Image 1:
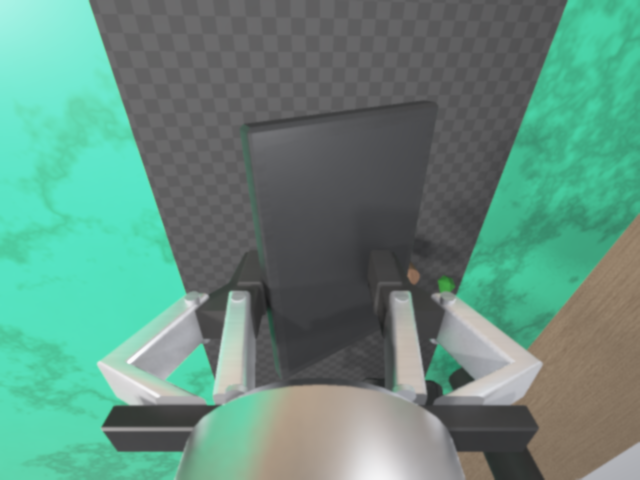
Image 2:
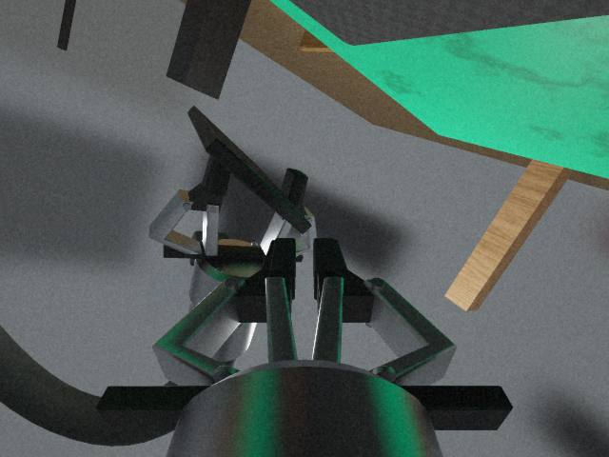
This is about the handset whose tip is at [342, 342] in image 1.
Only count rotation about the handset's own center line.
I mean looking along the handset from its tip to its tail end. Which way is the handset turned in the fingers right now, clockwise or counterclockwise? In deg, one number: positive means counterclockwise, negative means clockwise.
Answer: -31
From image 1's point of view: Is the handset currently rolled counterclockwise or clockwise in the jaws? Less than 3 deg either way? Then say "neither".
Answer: Counterclockwise
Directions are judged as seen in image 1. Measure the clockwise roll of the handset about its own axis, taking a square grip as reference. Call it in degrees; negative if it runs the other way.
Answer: -31
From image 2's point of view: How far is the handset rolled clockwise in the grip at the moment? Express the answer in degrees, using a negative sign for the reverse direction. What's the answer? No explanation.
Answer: 31
